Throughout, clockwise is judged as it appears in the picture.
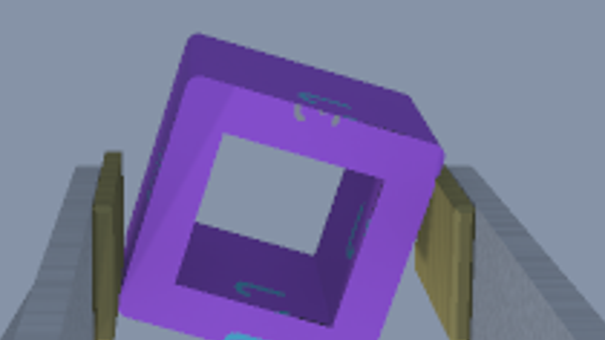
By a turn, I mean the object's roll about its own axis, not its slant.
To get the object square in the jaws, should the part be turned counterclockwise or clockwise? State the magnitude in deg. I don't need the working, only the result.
17 degrees counterclockwise
